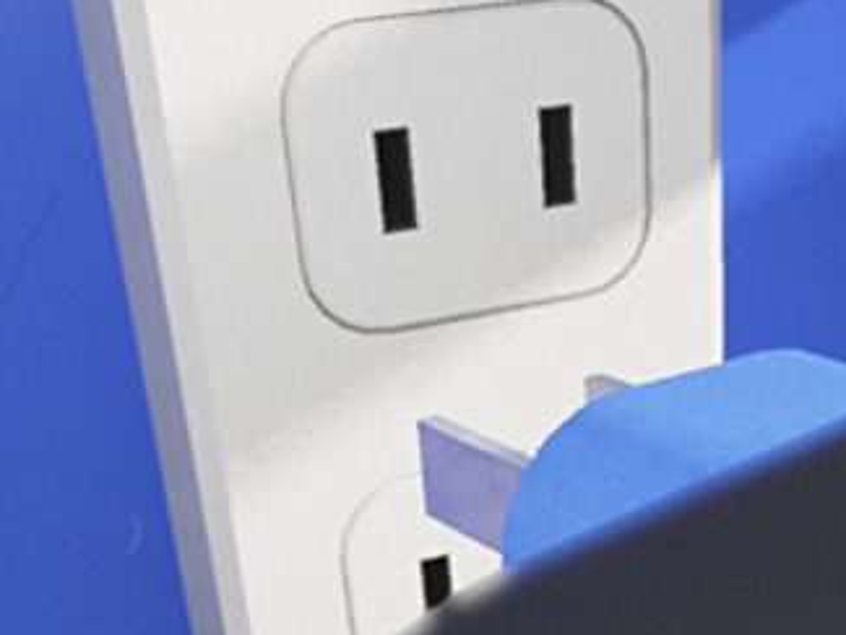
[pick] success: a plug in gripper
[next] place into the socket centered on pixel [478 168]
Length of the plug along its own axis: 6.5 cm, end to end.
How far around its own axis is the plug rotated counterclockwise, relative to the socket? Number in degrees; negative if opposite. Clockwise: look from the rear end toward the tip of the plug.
-3
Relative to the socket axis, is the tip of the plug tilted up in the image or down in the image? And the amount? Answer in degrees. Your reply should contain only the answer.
Down, 4 deg
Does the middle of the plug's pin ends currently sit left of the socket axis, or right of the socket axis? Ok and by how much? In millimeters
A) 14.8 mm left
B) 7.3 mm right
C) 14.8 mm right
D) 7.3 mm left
D
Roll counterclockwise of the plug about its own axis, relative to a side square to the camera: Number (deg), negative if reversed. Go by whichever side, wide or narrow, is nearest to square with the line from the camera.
33
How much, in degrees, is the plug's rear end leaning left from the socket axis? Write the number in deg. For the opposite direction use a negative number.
-13
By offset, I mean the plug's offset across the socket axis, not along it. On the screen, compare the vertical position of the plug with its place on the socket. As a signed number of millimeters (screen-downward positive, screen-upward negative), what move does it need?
-10.9 mm
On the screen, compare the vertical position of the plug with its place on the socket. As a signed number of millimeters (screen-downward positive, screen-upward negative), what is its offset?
+10.9 mm
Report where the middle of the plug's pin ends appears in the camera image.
(511, 440)
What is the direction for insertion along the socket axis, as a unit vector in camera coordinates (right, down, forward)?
[-0.43, -0.46, 0.78]
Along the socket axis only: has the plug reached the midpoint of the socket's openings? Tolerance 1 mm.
No
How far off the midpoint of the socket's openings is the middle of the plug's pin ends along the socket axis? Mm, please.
24.0 mm
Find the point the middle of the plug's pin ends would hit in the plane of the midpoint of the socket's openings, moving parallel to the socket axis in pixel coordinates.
(394, 325)
